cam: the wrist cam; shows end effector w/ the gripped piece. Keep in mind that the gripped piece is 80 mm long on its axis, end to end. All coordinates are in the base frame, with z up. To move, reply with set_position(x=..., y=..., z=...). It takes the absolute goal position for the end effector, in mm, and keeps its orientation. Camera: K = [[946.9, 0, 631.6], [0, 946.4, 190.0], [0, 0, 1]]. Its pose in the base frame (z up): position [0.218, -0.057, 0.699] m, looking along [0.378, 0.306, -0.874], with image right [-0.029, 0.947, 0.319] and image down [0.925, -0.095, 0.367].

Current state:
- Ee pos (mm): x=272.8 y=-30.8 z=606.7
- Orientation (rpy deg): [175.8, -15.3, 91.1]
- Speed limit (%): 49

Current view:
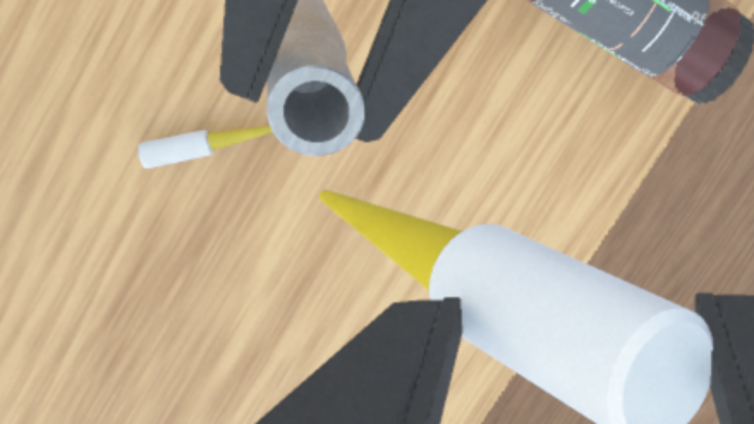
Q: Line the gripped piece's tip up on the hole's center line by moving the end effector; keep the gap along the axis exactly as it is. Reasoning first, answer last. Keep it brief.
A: Now at x=272.8 y=-30.8 z=606.7
Move by x=-9.2 y=0.5 z=-0.8
x: 272.8 - 9.2 = 263.6
y: -30.8 + 0.5 = -30.3
z: 606.7 - 0.8 = 605.9
=> set_position(x=263.6, y=-30.3, z=605.9)
